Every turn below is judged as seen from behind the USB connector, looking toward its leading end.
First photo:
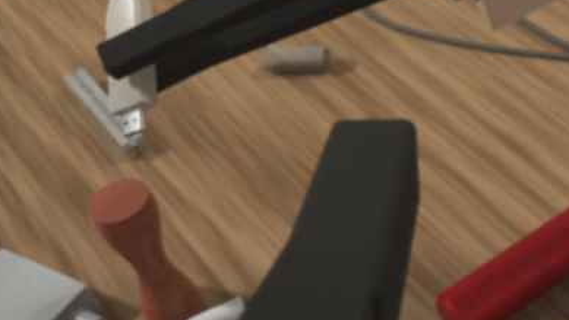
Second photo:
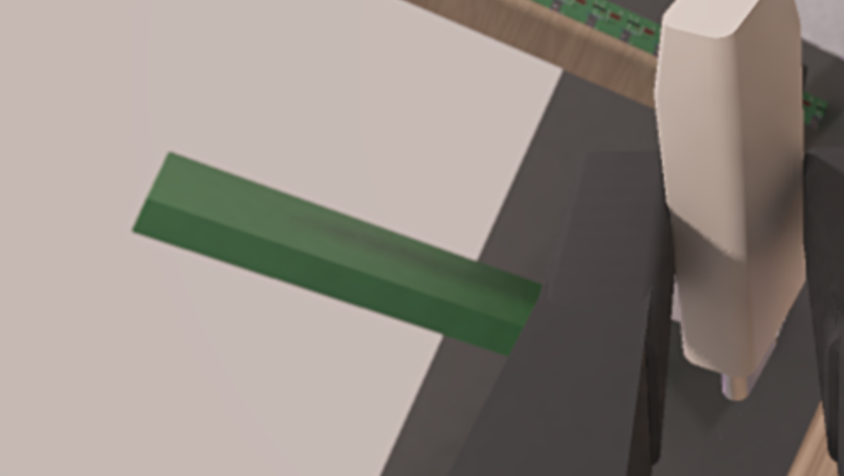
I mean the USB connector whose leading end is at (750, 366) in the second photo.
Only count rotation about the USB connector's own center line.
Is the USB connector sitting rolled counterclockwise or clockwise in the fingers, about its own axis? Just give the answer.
Clockwise

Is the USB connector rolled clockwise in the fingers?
Yes
